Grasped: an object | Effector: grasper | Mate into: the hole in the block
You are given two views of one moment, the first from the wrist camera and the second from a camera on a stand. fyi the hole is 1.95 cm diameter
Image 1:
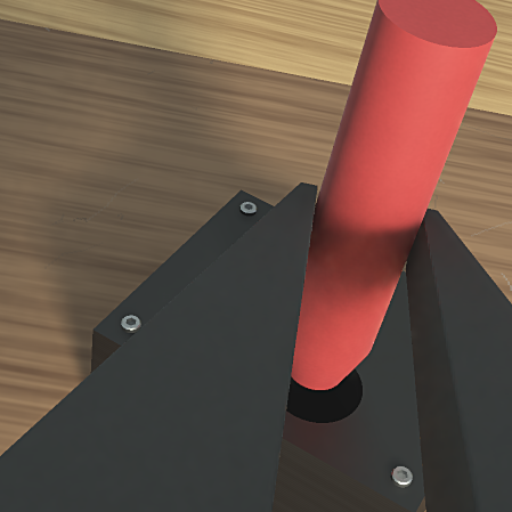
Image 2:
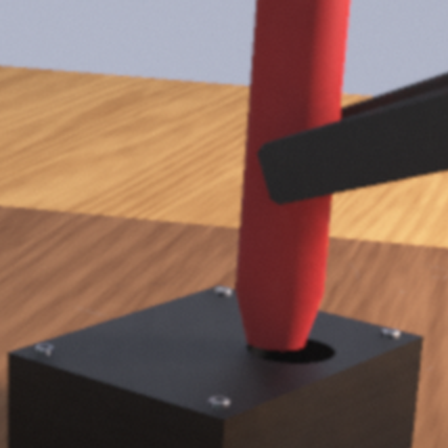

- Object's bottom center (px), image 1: (315, 365)
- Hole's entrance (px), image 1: (316, 384)
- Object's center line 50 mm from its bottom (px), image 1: (377, 186)
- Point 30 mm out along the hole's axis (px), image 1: (344, 282)
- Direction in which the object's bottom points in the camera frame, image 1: [-0.23, 0.75, 0.62]
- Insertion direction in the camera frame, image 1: [-0.18, 0.77, 0.62]
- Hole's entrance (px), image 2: (290, 349)
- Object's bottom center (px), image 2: (274, 342)
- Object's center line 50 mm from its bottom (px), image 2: (294, 110)
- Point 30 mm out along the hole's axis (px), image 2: (300, 214)
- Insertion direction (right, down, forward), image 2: [-0.02, 0.93, 0.36]
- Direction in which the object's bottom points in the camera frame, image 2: [-0.04, 0.95, 0.31]
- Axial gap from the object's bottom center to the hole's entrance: 0.002 m
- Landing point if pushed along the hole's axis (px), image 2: (274, 349)
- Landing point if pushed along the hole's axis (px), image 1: (313, 370)

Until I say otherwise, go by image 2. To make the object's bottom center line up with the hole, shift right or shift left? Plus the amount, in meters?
Right, 0.004 m

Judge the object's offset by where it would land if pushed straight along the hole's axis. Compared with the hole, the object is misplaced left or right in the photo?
Left

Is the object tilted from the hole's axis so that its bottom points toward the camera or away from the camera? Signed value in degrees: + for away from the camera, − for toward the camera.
-3

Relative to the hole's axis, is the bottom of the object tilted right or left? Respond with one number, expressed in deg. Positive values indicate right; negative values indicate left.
-1

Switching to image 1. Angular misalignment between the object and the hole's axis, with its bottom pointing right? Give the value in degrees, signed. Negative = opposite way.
-3

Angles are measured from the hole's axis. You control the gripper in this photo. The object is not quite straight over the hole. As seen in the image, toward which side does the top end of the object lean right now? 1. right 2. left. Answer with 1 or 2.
1

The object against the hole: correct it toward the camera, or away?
toward the camera

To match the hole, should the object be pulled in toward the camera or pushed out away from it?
Pulled in
